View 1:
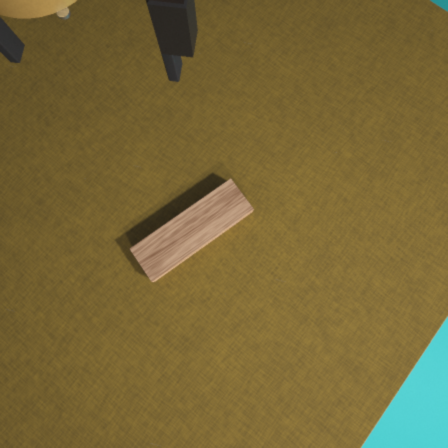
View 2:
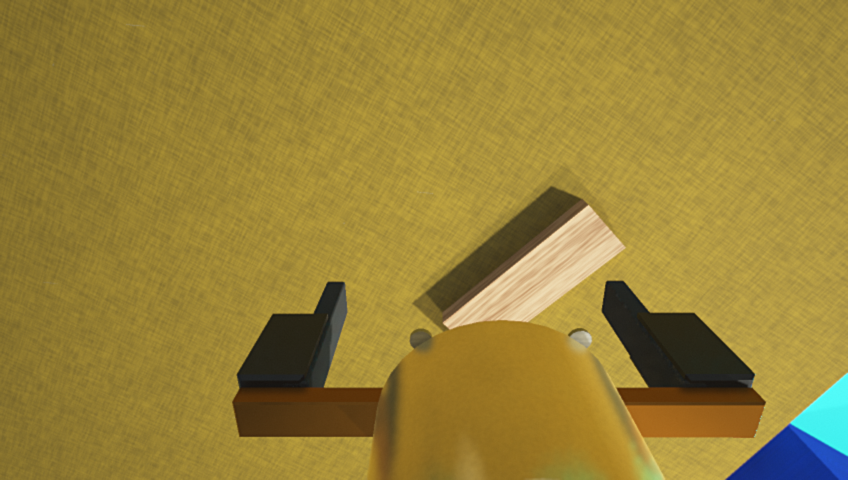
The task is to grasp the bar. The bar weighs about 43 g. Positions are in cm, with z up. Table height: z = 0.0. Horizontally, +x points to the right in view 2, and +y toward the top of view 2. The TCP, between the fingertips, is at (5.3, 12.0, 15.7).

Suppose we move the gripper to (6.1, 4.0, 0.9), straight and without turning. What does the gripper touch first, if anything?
The bar

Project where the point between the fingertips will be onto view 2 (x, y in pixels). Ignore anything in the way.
(463, 293)

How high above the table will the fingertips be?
0.9 cm

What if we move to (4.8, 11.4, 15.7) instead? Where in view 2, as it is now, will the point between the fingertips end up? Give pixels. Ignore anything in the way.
(460, 313)

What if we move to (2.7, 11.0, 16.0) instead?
(399, 326)

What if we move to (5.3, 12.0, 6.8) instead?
(459, 213)

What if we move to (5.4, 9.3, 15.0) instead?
(472, 350)

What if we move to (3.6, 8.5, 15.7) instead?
(425, 378)

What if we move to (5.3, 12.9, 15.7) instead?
(476, 274)

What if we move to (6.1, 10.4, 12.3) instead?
(485, 292)

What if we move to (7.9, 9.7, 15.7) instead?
(543, 354)
